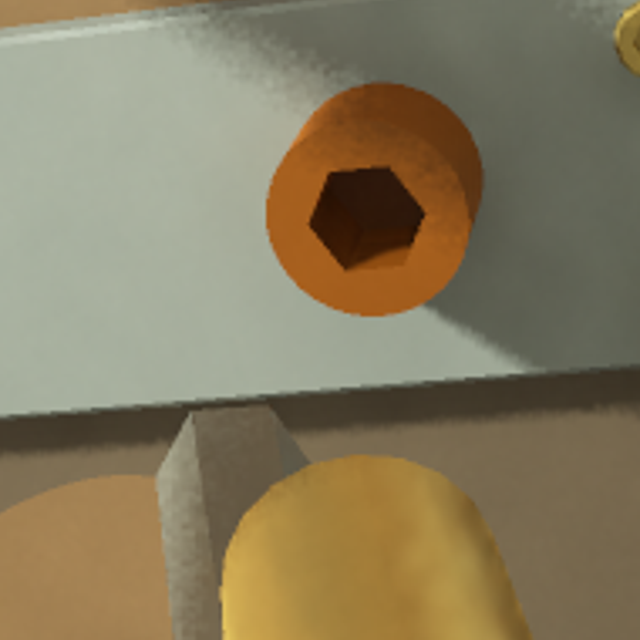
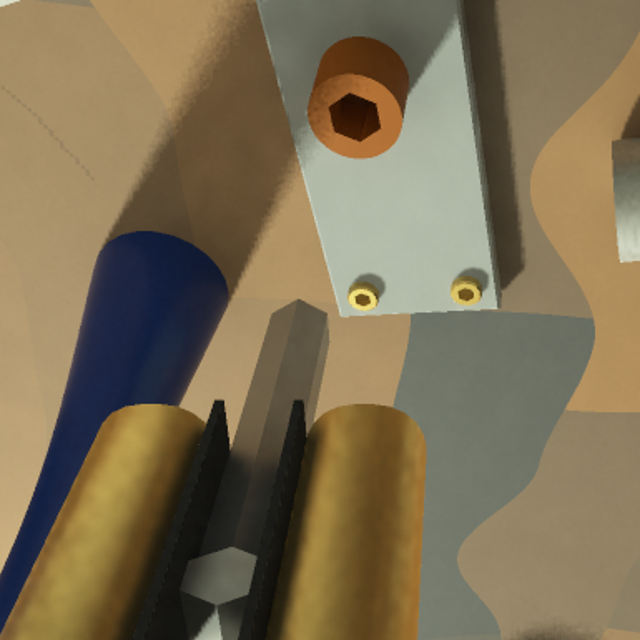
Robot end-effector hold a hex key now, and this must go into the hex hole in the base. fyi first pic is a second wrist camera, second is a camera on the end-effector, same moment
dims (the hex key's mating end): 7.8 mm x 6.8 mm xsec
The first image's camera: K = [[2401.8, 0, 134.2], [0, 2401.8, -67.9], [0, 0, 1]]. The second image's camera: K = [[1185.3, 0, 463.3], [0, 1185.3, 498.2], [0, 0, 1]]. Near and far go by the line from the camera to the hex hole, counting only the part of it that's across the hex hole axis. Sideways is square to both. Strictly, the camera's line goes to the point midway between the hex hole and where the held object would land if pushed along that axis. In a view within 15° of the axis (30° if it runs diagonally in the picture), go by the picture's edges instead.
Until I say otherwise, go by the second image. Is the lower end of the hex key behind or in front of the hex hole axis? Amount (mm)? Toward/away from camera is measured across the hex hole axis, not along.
1 mm behind

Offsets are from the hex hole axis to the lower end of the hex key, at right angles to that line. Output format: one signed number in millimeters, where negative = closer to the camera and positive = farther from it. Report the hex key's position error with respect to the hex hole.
1

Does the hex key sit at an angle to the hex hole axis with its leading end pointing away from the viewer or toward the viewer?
Away

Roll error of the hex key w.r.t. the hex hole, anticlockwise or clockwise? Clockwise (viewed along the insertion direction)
Clockwise

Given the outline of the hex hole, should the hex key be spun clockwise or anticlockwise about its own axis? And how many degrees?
7° anticlockwise

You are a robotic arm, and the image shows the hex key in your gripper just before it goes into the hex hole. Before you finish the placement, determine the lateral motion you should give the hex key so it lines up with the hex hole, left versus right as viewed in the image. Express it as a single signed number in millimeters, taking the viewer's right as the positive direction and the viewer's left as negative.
+1 mm

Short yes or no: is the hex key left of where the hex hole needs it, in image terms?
Yes
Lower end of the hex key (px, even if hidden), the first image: (232, 466)
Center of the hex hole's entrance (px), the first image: (366, 219)
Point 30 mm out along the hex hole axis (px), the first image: (293, 376)
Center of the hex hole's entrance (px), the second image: (354, 117)
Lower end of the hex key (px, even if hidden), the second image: (301, 326)
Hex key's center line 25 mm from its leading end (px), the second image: (274, 432)
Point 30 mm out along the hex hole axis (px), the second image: (325, 246)
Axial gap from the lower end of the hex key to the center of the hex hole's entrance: 45 mm
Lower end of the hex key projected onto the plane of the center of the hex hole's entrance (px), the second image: (349, 120)
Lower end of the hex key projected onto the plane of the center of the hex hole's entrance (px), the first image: (358, 206)

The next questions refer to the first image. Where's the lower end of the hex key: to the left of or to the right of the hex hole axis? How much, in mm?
1 mm left
